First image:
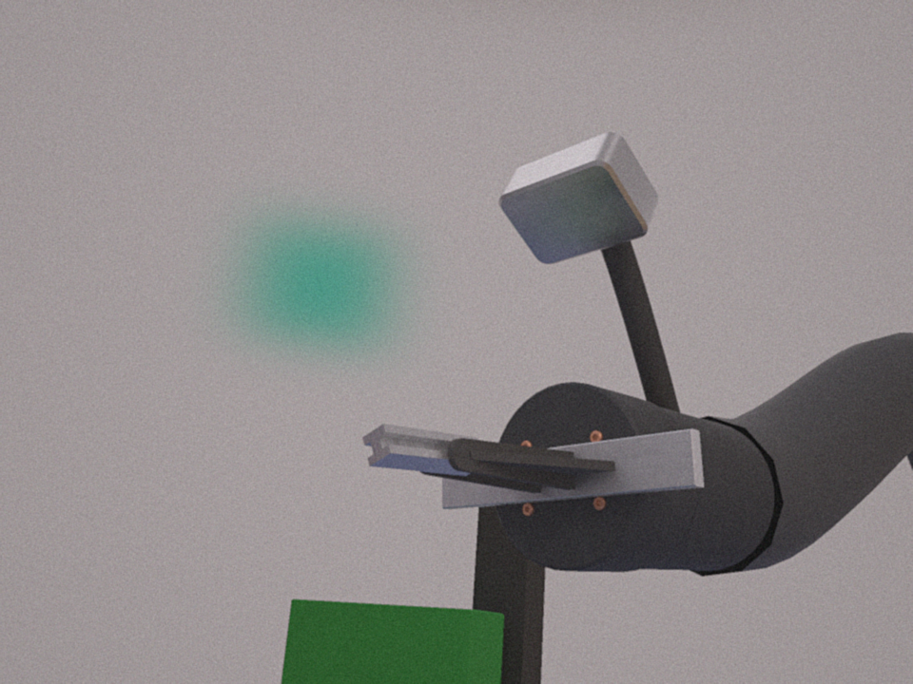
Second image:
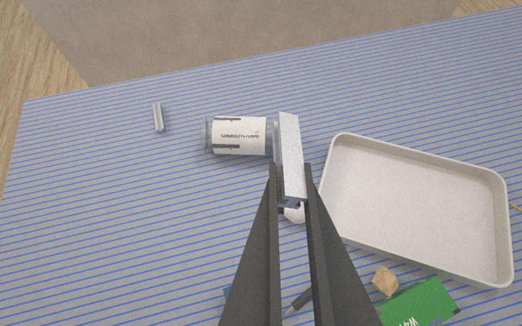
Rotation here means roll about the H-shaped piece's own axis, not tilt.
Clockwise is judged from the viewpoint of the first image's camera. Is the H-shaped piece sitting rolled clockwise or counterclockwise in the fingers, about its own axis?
counterclockwise
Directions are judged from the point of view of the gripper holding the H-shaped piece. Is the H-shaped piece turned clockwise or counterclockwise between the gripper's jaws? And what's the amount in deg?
clockwise, 19°
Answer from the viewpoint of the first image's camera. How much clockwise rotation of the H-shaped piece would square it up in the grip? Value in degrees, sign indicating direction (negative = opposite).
19
